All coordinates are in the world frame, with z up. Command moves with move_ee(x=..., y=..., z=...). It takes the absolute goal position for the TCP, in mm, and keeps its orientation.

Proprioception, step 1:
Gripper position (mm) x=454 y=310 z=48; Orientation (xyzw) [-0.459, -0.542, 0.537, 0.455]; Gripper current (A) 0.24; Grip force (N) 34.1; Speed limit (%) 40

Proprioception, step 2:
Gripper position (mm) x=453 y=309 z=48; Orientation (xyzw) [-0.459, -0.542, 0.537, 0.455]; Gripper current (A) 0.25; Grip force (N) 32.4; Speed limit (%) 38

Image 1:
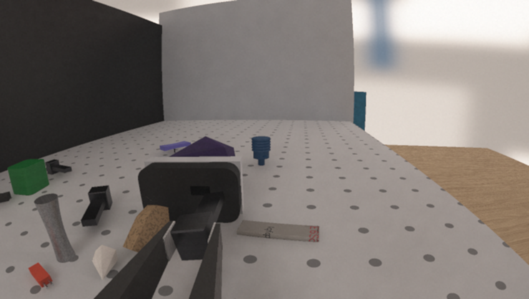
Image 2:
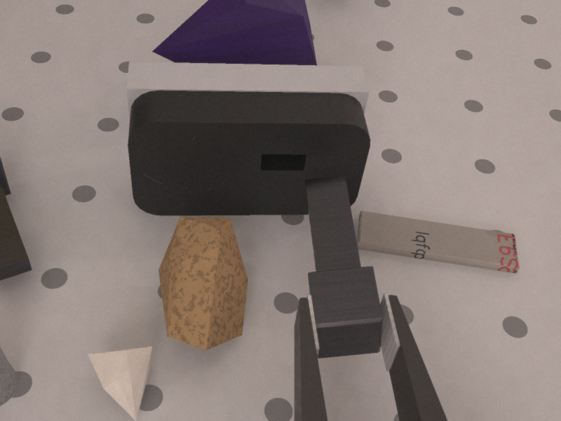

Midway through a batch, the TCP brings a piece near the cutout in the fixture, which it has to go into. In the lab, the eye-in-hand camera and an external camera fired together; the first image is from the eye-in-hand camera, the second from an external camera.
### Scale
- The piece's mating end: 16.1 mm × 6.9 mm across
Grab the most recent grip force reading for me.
32.4 N

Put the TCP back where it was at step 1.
move_ee(x=454, y=310, z=48)
